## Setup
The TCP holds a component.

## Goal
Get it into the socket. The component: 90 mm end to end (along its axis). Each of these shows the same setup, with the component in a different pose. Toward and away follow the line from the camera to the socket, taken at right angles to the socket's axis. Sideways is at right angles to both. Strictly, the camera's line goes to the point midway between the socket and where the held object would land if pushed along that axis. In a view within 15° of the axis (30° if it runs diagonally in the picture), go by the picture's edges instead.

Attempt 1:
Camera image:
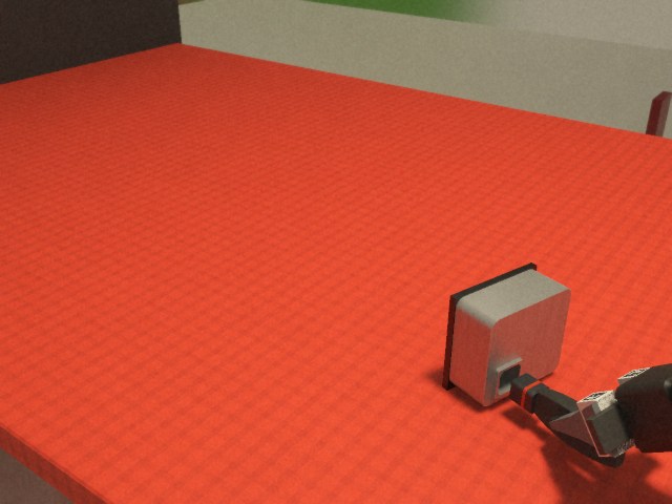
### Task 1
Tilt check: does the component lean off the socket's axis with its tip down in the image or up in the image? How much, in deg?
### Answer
0°
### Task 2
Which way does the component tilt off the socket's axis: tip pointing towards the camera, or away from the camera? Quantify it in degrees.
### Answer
0°
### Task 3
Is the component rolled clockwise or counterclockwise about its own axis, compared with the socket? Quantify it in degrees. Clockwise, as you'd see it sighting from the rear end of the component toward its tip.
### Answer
0°
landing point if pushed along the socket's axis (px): (509, 379)

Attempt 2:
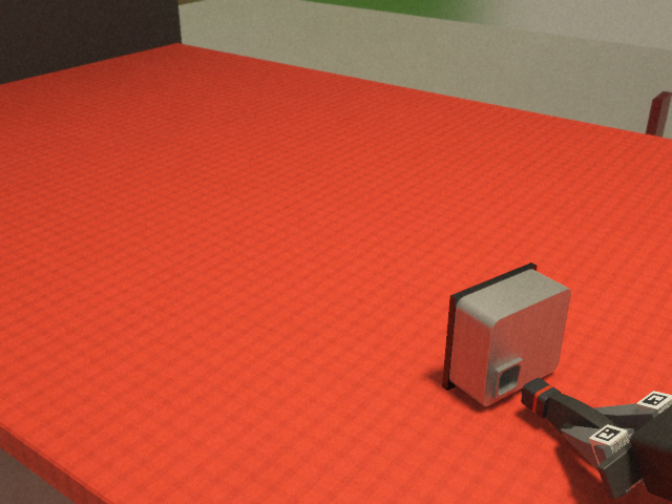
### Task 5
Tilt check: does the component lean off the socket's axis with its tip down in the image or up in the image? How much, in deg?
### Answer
0°
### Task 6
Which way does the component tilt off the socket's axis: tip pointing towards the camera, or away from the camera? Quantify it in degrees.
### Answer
0°
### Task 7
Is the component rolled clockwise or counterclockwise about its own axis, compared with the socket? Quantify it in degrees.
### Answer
counterclockwise, 1°
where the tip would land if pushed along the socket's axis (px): (515, 380)

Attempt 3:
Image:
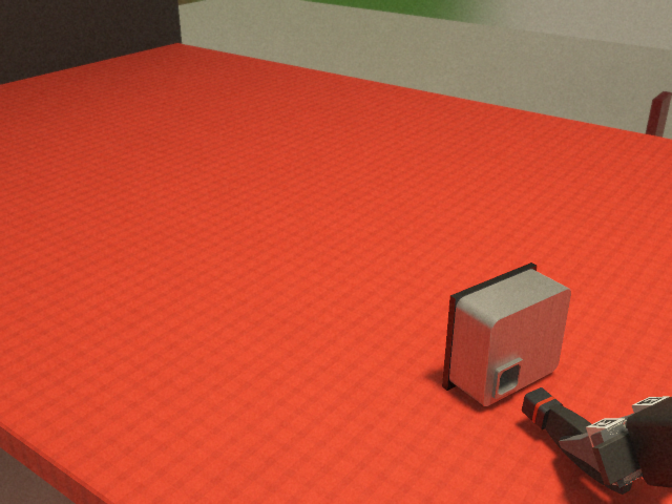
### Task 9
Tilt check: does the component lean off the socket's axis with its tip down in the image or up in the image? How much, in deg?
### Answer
up, 6°
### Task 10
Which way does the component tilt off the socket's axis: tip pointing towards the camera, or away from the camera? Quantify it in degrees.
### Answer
away, 1°
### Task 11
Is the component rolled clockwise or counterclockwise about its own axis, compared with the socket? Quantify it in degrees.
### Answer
0°
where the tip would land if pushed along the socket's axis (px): (509, 383)

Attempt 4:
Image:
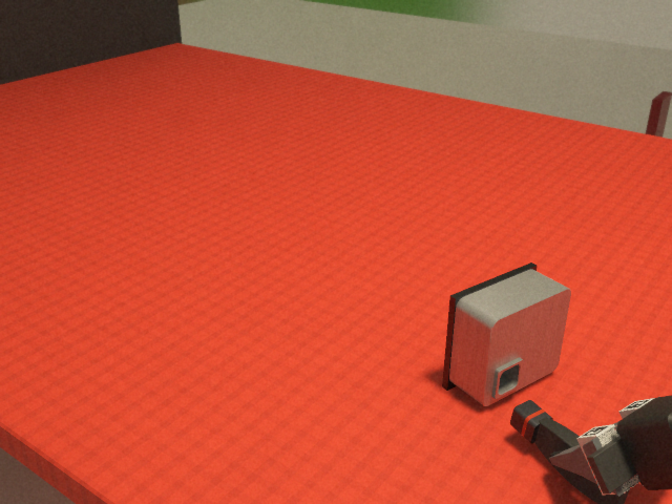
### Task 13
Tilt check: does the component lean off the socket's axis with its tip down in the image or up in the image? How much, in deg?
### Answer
up, 5°
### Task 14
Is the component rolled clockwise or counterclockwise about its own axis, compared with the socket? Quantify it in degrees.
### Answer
0°
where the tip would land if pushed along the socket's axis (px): (492, 391)

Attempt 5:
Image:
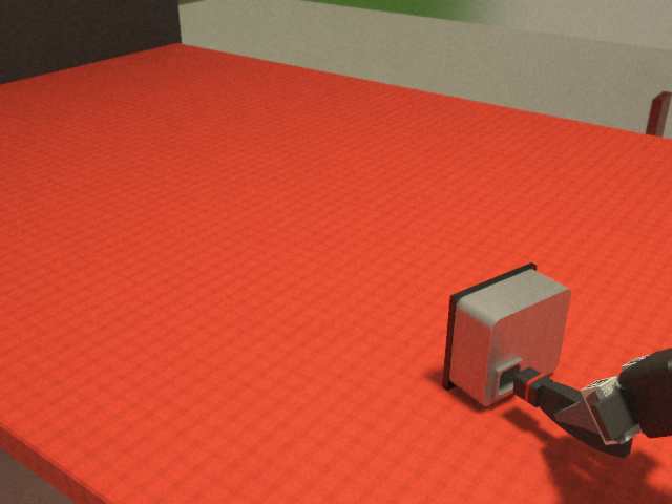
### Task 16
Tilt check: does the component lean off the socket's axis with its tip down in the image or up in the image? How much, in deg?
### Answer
down, 2°
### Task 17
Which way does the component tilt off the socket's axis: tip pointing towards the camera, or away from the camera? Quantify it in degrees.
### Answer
away, 1°
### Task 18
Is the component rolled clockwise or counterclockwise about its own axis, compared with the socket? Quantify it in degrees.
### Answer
0°
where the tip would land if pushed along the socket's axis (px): (509, 372)

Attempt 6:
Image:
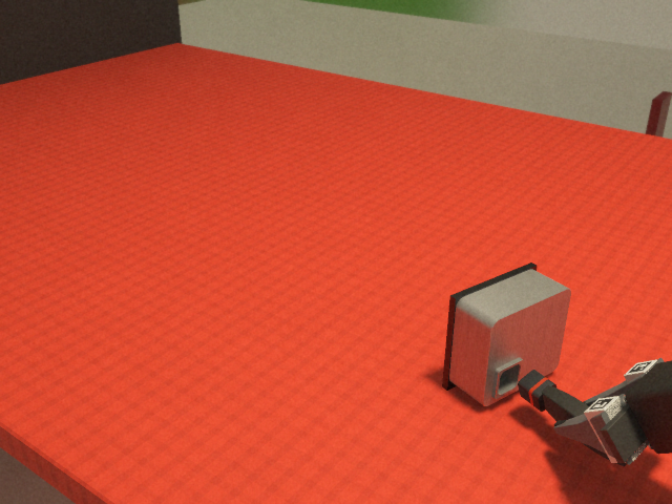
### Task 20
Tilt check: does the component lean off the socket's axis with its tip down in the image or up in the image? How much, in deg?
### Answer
up, 2°
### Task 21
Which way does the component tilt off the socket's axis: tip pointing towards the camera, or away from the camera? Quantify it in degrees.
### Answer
away, 2°
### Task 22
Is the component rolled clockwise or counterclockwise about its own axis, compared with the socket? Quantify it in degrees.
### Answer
counterclockwise, 21°
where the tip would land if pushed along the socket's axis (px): (515, 374)

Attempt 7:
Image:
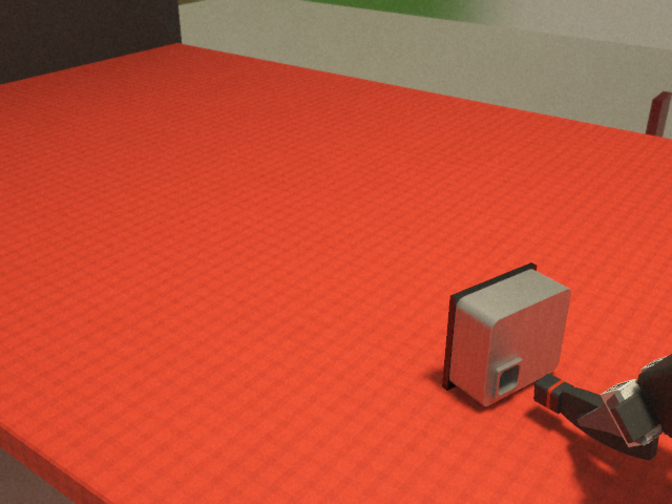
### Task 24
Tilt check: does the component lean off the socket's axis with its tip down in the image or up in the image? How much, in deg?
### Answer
down, 5°
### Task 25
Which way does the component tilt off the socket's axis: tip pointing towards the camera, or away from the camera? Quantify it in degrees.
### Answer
0°
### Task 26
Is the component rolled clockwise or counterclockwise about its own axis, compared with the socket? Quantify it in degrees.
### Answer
counterclockwise, 2°
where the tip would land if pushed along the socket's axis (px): (521, 373)
